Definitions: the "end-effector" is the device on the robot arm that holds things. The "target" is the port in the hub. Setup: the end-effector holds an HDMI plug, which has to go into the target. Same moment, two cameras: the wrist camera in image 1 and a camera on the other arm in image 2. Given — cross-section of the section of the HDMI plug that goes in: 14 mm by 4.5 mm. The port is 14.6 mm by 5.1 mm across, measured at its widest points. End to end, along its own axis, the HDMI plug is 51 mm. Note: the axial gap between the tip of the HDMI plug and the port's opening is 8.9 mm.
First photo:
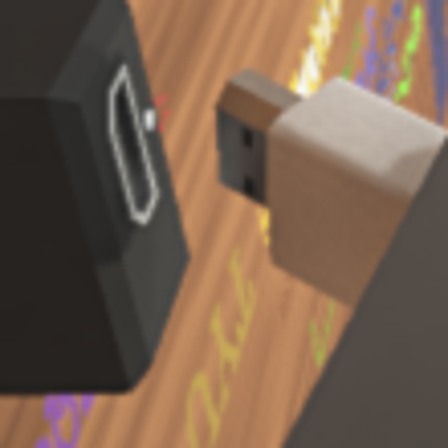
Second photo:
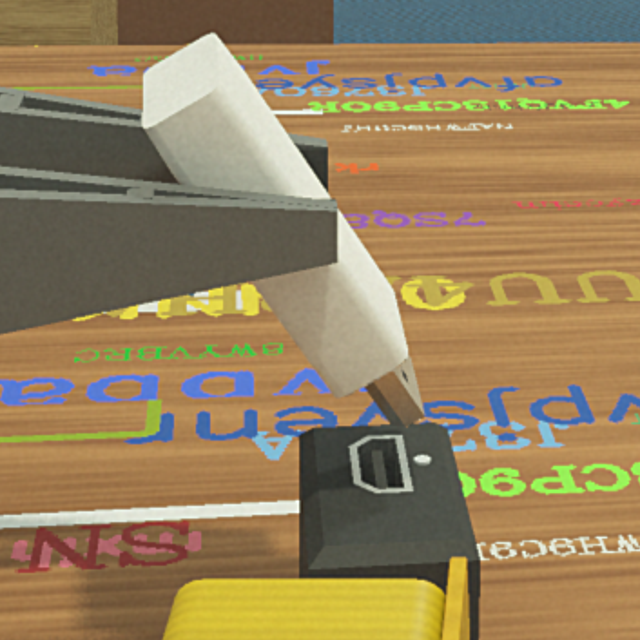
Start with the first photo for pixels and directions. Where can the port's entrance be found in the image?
(131, 152)
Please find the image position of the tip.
(231, 132)
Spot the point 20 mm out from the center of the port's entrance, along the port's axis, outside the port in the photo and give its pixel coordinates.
(339, 149)
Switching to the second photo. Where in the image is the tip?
(403, 396)
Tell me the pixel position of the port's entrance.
(379, 463)
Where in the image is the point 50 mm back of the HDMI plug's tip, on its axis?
(182, 82)
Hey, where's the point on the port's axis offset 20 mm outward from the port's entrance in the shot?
(380, 314)
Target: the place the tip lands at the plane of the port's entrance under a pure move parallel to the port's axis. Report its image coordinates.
(402, 462)
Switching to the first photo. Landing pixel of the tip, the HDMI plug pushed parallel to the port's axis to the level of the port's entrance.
(139, 134)
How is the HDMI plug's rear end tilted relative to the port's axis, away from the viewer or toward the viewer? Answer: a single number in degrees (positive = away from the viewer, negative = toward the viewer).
-21
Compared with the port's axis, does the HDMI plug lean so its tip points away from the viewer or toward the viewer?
Away
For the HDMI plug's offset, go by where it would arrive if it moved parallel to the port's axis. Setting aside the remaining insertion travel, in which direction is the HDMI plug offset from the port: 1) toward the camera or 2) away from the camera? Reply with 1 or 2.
2
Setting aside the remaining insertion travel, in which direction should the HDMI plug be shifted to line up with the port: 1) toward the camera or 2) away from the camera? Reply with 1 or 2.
1
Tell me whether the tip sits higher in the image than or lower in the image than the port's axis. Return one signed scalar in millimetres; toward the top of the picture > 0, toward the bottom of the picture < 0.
1.8
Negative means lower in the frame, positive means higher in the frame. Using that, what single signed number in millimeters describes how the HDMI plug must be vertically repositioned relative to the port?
-1.8 mm
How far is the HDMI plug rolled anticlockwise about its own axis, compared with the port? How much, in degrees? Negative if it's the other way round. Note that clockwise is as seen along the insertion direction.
0
